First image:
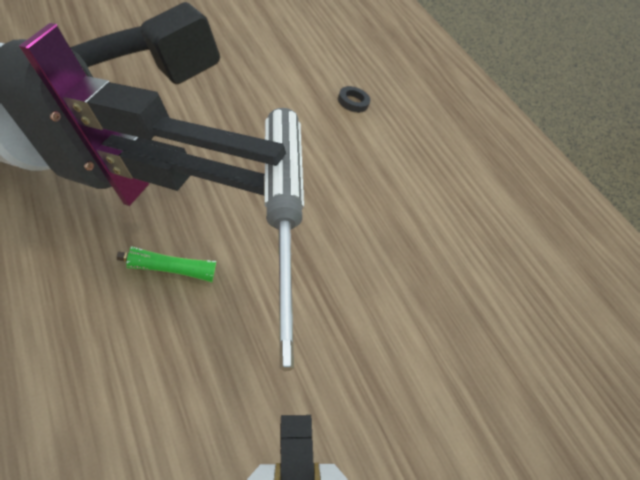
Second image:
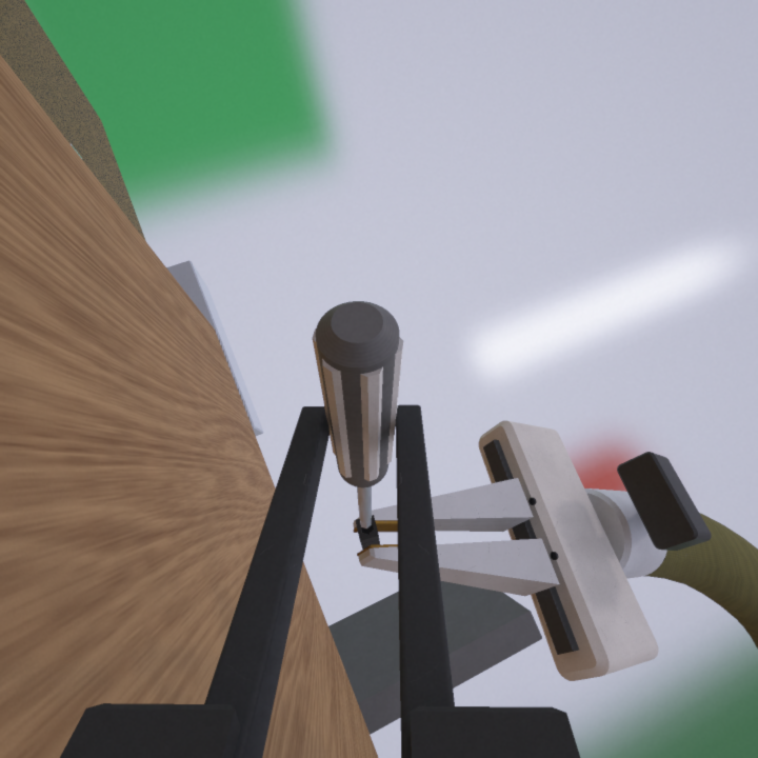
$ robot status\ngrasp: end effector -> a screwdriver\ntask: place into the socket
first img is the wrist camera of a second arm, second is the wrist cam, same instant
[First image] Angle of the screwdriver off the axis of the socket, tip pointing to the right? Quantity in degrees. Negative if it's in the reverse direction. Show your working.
Tip at [286, 369]
50 mm back along its center line: [284, 250]
If it were straight, that would be at [285, 254]
The difference has a component of 0.0 px to the left
At about 2.5 px/mm, that's 0.0 / 2.5 = 0.0 mm
Its back end leans asin(0.0 / 50) = 0° that way
Answer: 0

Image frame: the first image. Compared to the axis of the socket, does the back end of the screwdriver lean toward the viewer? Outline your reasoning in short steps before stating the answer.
Tip at [286, 369]
50 mm back along its center line: [284, 250]
If it were straight, that would be at [285, 254]
The difference has a component of 4.0 px toward the viewer
At about 1.55 px/mm, that's 4.0 / 1.55 = 2.6 mm
Its back end leans asin(2.6 / 50) = 3° that way, so its tip points away from the viewer
Answer: yes

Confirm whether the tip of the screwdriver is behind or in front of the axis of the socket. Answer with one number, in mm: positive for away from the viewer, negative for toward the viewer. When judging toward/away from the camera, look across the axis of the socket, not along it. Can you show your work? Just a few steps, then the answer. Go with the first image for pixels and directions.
The first image: tip at [286, 369], socket at [295, 420]
The second image: tip at [365, 523], socket at [366, 527]
Let g be the gap along the axis, d the offset away from the first image's camera, and s the offset to the right in the first image
s ≈ -2.5 mm
In the first image it looks 16.8 mm out along the axis: 0.93 g - 0.36 d = 16.8
In the second image it looks 0.0 mm across the axis (right is positive): -1.0 d + 0.06 s = 0.0
Solving: g = 18.0 mm, d = -0.2 mm
Answer: -0.2

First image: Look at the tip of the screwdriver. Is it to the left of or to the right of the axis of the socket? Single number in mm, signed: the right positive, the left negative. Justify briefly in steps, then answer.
Tip at [286, 369], socket at [295, 420]
Gap along the axis ≈ 17.9 mm
Pushed straight in, it lands at [287, 420]
Its miss has a component of 7.9 px to the left
Scale that way ≈ 3.11 px/mm
Offset = 7.9 / 3.11 = 2.5 mm
Answer: -2.5

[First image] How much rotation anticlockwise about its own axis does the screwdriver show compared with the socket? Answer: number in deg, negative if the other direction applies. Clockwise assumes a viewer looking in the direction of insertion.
-1
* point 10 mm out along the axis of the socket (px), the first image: [294, 390]
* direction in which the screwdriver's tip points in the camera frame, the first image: [0.05, 0.80, -0.60]
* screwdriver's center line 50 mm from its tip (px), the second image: [363, 481]
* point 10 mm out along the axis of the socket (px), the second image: [365, 521]
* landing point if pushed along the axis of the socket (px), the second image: [368, 533]

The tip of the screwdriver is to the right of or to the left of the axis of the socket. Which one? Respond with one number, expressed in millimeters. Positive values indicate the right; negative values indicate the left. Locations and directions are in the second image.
0.6
